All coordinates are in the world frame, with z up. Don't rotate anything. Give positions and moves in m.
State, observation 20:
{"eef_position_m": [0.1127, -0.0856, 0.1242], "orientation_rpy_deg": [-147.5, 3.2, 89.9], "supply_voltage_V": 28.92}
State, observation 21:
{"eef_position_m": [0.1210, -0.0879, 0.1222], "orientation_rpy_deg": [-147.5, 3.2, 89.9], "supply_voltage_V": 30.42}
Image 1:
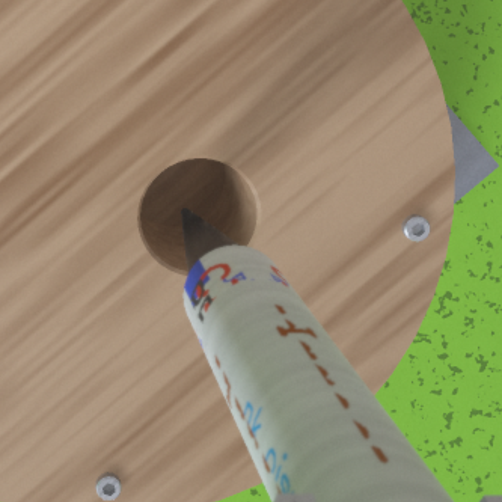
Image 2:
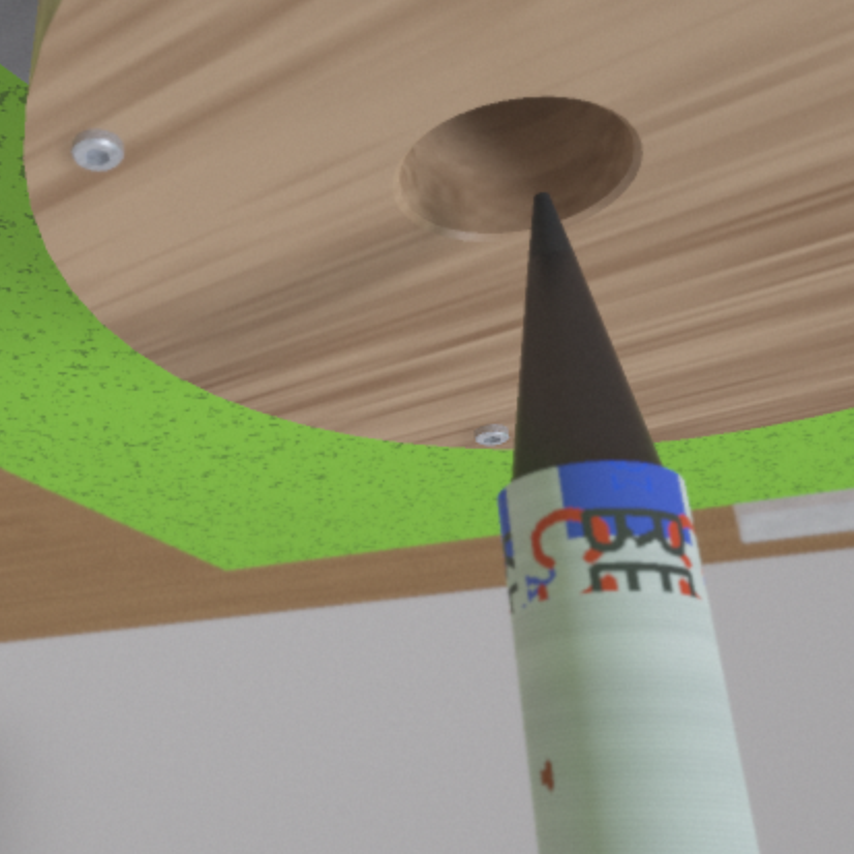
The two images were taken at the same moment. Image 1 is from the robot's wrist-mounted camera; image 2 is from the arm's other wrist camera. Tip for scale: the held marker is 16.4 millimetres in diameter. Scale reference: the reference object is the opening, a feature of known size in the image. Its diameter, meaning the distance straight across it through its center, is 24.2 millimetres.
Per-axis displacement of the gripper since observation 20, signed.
[0.0083, -0.0023, -0.0020]
